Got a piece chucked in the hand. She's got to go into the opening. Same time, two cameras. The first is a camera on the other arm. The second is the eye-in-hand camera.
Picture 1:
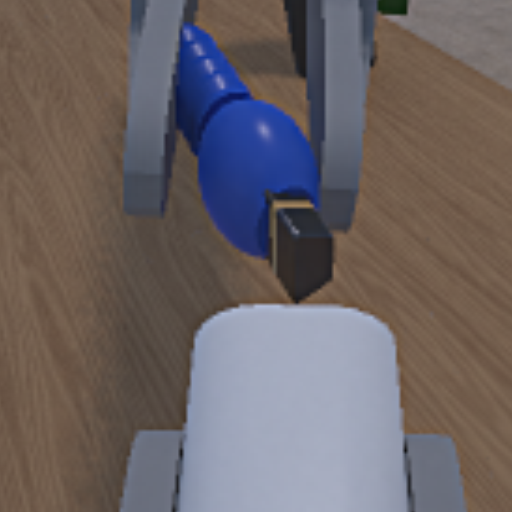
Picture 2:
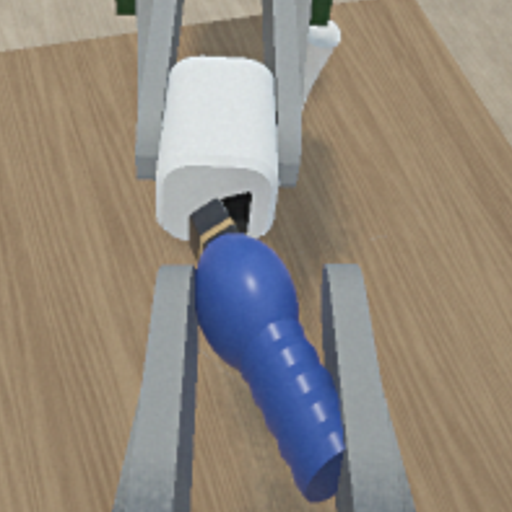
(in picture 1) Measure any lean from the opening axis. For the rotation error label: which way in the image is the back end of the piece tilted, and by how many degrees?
Left, 26°

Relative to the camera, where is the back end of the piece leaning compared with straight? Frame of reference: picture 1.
Toward the camera

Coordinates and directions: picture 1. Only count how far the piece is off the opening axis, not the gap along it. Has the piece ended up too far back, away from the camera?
No

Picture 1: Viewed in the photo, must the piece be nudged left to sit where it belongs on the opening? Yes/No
Yes
